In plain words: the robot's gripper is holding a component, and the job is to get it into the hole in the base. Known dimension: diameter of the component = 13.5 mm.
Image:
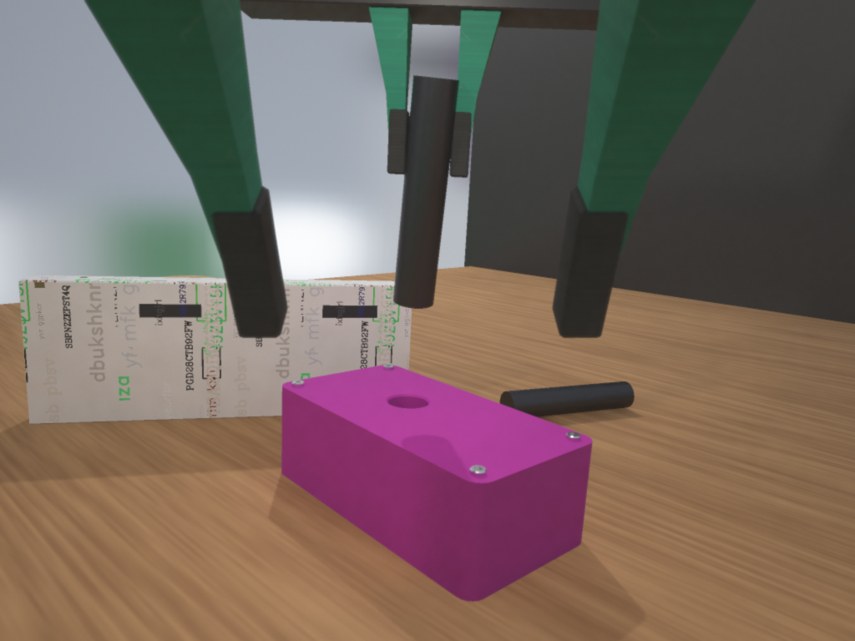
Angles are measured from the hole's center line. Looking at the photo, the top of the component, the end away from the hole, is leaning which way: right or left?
right
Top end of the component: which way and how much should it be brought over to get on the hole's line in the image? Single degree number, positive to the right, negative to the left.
-3°
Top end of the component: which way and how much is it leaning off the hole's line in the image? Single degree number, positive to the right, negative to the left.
3°
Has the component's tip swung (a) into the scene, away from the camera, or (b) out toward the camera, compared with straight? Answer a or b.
a
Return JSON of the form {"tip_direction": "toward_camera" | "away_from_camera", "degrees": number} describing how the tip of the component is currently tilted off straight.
{"tip_direction": "away_from_camera", "degrees": 9}
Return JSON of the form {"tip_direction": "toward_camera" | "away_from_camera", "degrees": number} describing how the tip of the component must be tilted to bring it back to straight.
{"tip_direction": "toward_camera", "degrees": 9}
